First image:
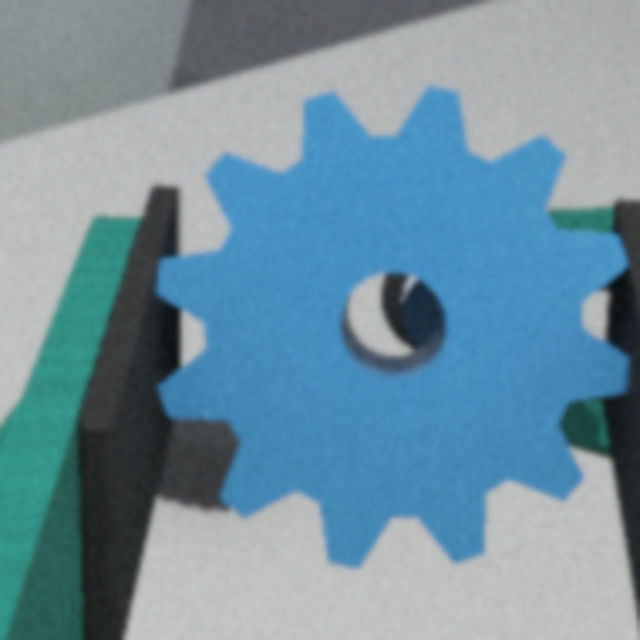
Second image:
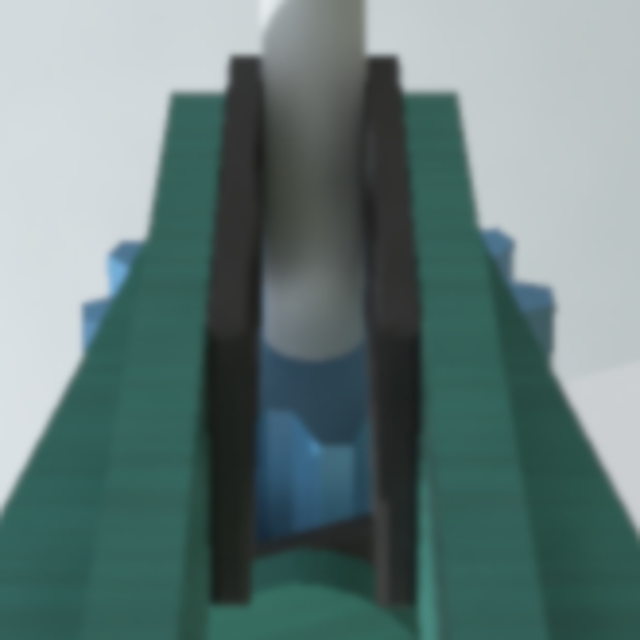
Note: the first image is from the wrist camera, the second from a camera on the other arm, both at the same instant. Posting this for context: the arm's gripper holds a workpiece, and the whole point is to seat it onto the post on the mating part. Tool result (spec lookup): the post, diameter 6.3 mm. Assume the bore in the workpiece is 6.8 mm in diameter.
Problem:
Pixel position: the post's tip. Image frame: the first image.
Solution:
[443, 312]
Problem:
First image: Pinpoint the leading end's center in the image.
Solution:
[394, 309]
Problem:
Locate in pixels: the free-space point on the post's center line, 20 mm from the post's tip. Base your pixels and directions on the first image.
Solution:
[448, 326]
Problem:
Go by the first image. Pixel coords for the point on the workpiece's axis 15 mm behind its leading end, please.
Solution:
[393, 319]
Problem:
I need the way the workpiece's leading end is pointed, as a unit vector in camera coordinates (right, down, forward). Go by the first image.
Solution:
[0.00, 0.05, 1.00]
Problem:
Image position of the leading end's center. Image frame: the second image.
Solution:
[318, 303]
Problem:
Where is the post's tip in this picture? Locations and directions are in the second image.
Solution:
[314, 331]
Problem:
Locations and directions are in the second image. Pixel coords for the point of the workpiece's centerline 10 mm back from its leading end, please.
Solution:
[318, 428]
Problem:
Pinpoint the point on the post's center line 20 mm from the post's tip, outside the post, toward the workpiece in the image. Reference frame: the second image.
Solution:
[314, 579]
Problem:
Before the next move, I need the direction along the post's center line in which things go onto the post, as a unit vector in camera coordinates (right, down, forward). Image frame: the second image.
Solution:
[0.00, -0.91, -0.42]
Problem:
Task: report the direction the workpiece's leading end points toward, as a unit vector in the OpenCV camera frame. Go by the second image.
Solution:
[0.00, -0.91, -0.41]
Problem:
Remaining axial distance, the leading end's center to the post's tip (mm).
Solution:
0 mm
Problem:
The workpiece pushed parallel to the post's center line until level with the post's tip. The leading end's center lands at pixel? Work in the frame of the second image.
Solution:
[318, 299]
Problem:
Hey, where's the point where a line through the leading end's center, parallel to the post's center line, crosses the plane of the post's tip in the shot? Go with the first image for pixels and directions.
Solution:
[394, 309]
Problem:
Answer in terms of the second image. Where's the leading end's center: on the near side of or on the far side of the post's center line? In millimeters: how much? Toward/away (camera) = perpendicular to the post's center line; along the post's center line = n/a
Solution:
4 mm to the far side
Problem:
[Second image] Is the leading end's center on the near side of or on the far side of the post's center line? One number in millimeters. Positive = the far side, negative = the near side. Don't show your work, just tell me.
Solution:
4
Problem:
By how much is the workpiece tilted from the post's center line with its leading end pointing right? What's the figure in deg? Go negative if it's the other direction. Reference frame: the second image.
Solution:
0.1
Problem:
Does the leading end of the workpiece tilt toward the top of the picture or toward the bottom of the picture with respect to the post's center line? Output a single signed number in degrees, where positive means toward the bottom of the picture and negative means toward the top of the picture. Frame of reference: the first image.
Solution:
0.0
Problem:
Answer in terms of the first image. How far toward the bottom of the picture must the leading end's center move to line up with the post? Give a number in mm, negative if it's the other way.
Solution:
0
